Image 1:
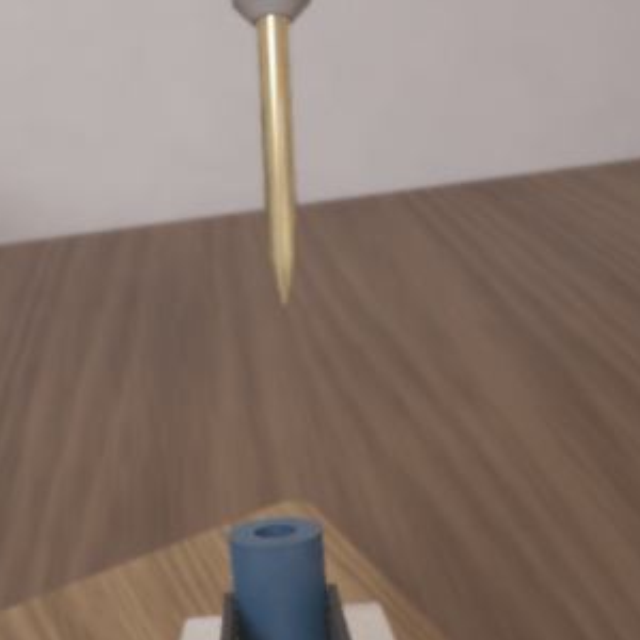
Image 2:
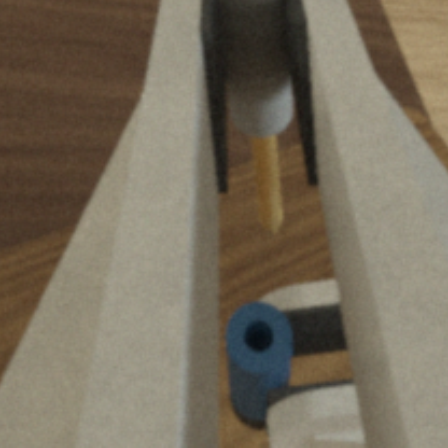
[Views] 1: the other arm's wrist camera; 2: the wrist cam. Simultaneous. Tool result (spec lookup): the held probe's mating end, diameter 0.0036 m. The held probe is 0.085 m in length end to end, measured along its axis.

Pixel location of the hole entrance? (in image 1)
(275, 531)

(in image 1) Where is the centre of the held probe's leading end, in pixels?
(284, 304)

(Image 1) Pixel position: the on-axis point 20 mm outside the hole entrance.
(261, 374)

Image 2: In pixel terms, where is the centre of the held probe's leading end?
(272, 236)

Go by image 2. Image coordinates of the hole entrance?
(258, 336)

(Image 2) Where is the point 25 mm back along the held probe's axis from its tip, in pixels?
(264, 142)

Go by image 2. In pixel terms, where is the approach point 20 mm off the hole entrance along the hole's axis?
(258, 283)

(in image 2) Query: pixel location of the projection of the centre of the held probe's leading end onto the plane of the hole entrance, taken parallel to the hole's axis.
(271, 314)

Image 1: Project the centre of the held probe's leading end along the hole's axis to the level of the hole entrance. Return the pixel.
(303, 535)

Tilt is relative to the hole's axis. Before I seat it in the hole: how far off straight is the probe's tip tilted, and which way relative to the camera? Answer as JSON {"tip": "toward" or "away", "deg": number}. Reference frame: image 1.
{"tip": "toward", "deg": 3}

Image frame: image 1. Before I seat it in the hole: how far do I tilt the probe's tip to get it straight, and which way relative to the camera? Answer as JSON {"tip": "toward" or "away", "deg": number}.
{"tip": "away", "deg": 3}

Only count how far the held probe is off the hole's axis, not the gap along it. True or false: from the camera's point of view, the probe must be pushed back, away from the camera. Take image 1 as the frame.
True

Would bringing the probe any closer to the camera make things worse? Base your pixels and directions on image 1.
Yes

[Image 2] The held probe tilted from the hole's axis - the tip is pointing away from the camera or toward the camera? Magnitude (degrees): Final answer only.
Toward, 2°
